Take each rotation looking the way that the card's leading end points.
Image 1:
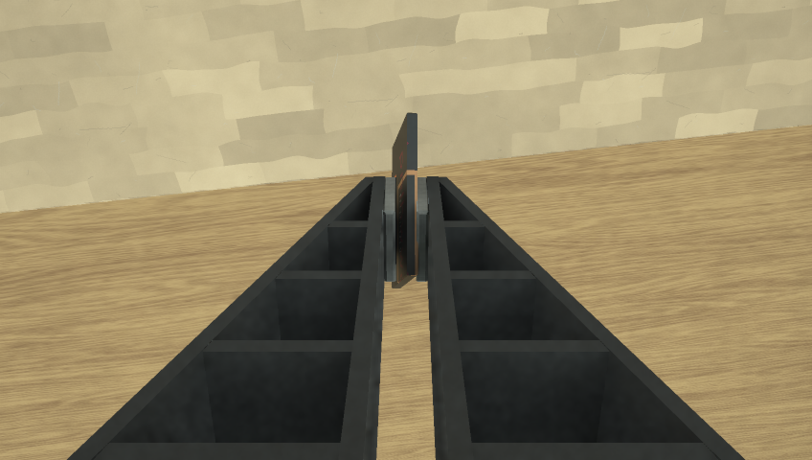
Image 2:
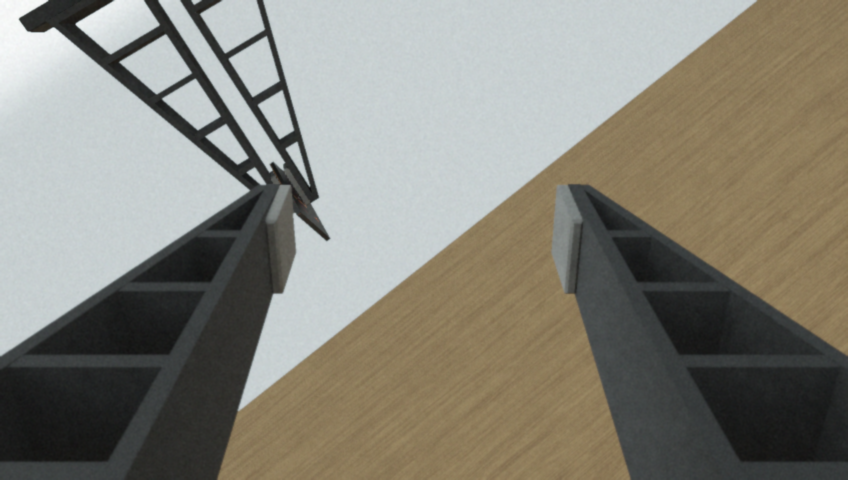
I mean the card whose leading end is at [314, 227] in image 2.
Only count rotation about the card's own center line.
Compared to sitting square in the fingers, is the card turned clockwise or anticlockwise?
Clockwise
